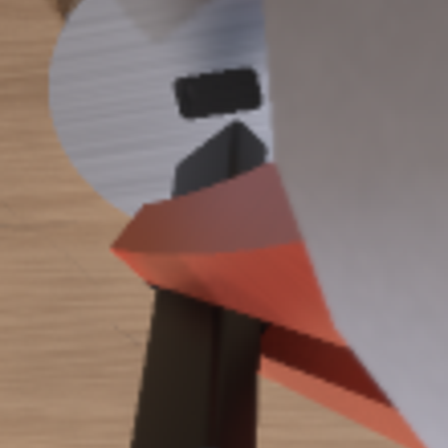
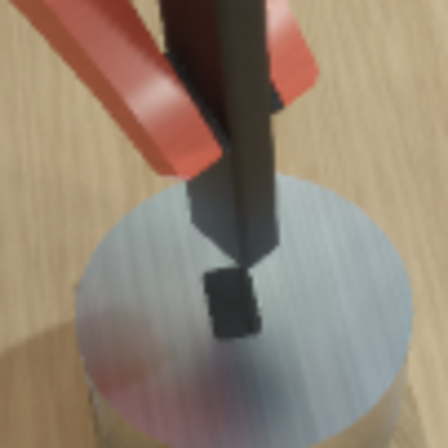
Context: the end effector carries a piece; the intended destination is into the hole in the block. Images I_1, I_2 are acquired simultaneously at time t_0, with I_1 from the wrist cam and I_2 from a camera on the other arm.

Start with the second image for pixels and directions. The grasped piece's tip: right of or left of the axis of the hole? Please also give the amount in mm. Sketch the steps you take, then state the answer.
Tip at (234, 231), hole at (231, 302)
Gap along the axis ≈ 18.0 mm
Pushed straight in, it lands at (239, 293)
Its miss has a component of 7.8 px right
Scale that way ≈ 6.13 px/mm
Offset = 7.8 / 6.13 = 1.3 mm
Final answer: right, 1.3 mm
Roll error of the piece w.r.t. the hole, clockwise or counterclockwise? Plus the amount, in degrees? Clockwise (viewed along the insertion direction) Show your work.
Across its tip, its midline runs from (216, 246) to (253, 217)
Matched to the hole, that would run from (210, 236) to (259, 227)
So it's rolled about 32° counterclockwise
Final answer: counterclockwise, 32°
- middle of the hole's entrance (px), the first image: (218, 93)
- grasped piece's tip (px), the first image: (221, 159)
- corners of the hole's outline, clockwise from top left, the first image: (171, 78), (255, 65), (264, 108), (181, 121)
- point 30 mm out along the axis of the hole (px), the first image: (204, 197)
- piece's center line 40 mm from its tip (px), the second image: (216, 51)
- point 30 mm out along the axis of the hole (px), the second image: (223, 193)
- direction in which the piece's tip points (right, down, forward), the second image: [0.05, 0.52, 0.85]
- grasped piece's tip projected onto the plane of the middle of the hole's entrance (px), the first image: (227, 100)
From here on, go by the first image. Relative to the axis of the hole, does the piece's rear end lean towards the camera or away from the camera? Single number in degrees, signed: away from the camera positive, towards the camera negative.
-1
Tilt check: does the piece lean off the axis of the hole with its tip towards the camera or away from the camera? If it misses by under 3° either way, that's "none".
none
